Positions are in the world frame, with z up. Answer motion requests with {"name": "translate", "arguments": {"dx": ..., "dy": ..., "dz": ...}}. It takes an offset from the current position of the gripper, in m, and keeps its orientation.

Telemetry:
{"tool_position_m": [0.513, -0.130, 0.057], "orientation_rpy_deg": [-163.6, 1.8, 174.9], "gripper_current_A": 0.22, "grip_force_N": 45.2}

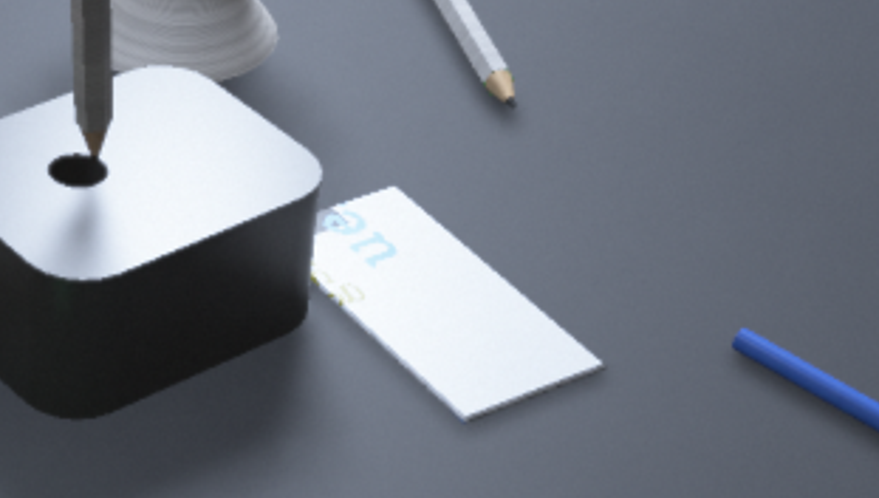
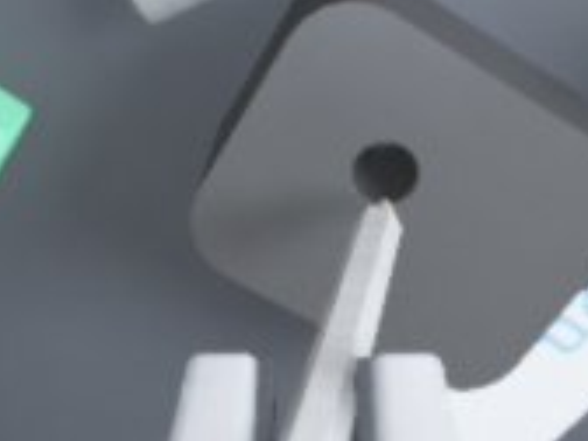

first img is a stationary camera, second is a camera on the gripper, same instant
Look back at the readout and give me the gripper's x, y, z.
[0.513, -0.130, 0.057]
